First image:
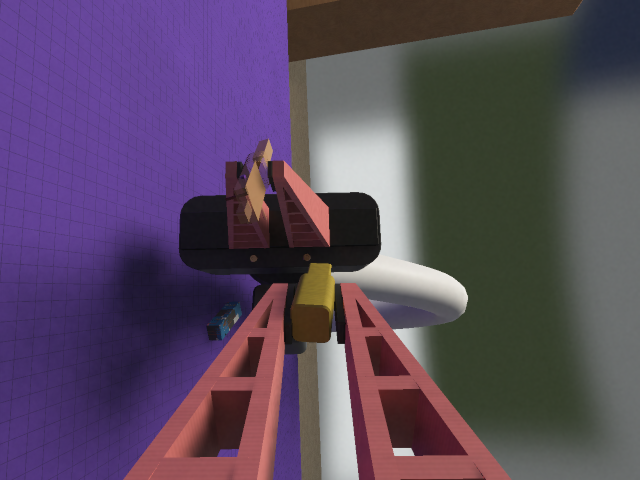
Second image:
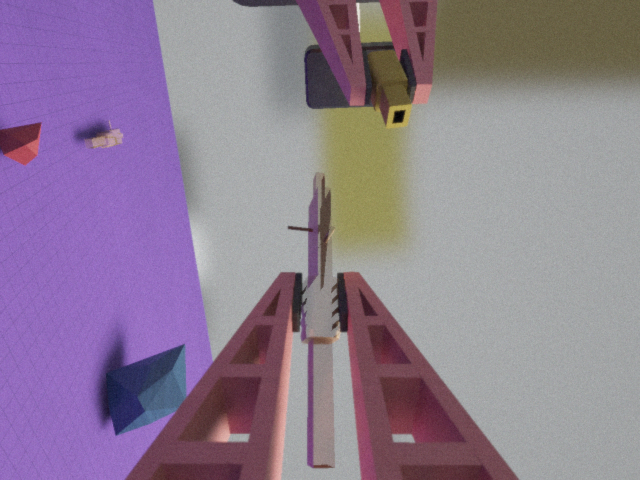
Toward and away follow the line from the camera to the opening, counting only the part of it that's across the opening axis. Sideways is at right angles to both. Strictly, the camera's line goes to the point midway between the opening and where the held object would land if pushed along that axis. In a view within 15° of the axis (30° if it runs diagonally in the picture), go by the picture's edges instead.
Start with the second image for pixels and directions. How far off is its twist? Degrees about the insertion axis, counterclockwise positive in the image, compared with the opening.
-14.6
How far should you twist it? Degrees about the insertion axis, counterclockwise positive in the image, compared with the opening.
+14.6
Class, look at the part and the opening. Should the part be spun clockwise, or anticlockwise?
anticlockwise
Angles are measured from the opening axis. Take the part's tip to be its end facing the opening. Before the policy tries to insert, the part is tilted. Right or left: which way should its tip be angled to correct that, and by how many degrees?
Left, 9.1 degrees
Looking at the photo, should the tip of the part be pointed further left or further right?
It should be pointed further left.
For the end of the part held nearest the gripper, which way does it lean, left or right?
left
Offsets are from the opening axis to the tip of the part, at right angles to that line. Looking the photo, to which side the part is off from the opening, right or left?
Left
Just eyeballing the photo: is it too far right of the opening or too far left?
It's too far left.
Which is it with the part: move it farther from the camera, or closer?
Move it closer to the camera, 8 mm.
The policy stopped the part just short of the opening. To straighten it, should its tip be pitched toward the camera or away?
Its tip should be pitched away from the camera.
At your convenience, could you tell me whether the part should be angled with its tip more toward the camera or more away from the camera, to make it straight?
Away
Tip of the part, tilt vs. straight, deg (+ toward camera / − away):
5.1°
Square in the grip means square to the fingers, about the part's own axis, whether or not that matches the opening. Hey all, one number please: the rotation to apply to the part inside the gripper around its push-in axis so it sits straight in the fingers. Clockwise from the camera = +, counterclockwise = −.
-14.6°
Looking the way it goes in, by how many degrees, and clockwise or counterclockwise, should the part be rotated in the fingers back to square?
It should be rotated 14.6° counterclockwise back to square.
